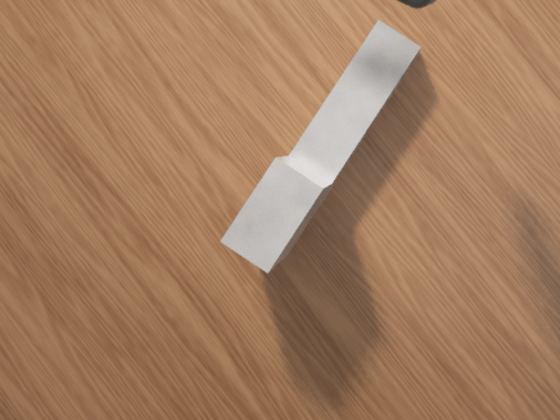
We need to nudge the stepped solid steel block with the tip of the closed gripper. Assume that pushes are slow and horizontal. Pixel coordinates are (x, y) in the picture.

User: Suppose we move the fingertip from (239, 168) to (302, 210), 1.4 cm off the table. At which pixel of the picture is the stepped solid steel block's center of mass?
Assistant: (313, 164)

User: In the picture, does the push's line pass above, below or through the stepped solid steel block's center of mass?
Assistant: Below it

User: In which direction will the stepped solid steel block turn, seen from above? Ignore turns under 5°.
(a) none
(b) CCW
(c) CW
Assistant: b
